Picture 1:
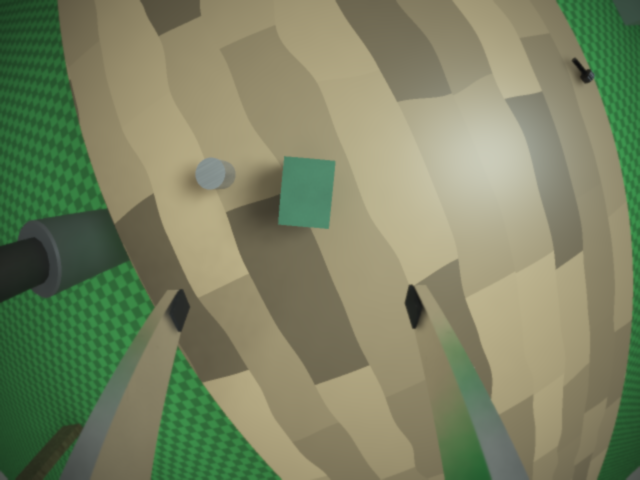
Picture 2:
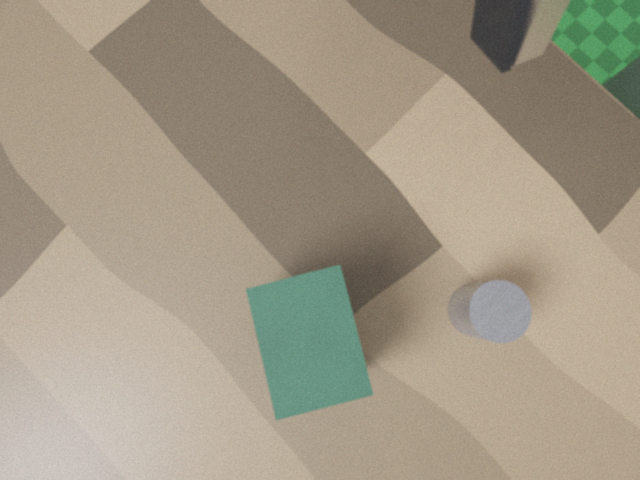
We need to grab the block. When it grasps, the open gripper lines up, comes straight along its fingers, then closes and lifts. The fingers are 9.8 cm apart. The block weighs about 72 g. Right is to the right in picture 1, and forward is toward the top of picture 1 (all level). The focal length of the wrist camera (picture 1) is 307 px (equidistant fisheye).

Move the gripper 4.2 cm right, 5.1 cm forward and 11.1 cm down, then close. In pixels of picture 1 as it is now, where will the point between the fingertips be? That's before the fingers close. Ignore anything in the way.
(357, 182)

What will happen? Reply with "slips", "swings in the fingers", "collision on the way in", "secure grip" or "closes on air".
collision on the way in
